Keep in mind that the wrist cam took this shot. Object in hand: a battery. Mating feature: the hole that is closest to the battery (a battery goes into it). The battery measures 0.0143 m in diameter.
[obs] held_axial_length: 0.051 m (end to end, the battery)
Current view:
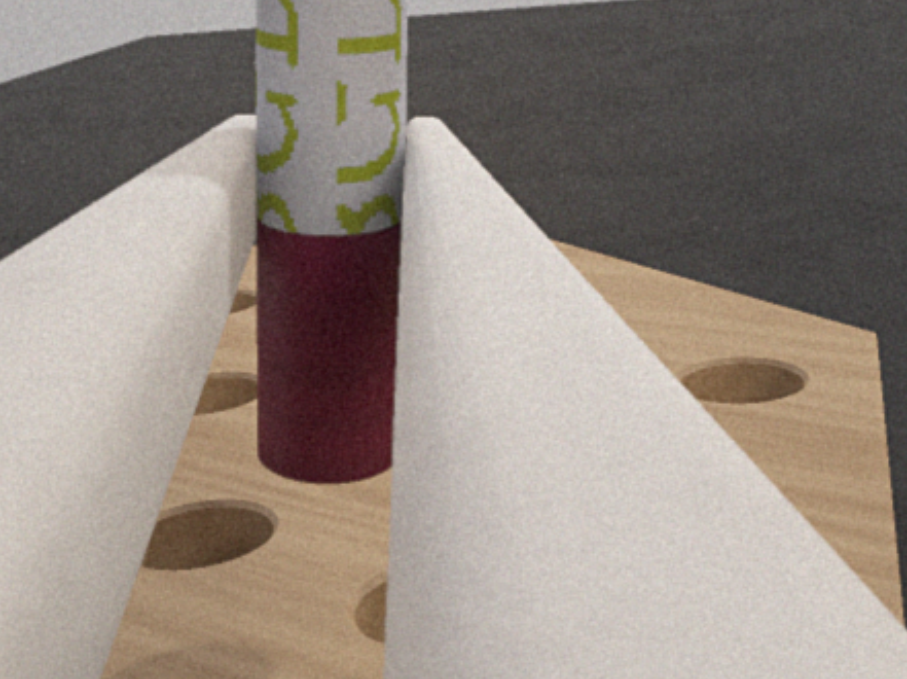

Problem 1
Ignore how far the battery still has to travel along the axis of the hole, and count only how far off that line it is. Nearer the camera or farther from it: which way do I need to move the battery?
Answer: Nearer the camera.

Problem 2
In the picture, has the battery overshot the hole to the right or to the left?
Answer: It has overshot to the left.

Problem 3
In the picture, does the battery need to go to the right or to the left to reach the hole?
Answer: It needs to go to the right.

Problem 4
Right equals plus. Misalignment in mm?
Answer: -9.0 mm

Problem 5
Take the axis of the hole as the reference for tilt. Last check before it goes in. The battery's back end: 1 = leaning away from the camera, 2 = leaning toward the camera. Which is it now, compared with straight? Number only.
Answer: 2

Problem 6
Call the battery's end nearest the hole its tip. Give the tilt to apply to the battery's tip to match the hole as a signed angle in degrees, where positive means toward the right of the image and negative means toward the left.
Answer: +6°

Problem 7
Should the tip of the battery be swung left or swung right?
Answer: It should be swung right.

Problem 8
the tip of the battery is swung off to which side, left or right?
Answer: left
